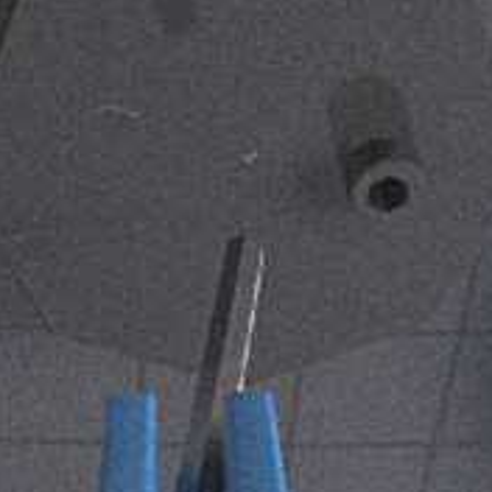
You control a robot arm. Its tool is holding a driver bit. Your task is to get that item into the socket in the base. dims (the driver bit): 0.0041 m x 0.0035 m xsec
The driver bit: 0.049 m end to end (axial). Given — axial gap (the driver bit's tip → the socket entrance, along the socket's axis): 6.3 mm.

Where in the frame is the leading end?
[245, 248]
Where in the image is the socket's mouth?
[388, 194]
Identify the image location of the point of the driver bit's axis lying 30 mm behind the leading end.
[207, 452]
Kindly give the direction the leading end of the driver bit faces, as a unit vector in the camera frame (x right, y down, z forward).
[0.14, -0.43, 0.89]
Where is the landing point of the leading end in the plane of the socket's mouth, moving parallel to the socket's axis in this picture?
[242, 212]
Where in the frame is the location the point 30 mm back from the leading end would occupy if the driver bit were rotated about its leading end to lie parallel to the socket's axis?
[267, 467]
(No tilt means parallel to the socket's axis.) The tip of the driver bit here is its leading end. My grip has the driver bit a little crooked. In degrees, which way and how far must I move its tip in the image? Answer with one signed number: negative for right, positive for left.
9°
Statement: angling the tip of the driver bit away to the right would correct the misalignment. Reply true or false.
false
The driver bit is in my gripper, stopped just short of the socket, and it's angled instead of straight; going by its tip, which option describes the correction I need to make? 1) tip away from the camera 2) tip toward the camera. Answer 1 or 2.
2
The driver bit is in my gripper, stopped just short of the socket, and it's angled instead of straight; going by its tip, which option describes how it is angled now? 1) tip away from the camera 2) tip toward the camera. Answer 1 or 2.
1
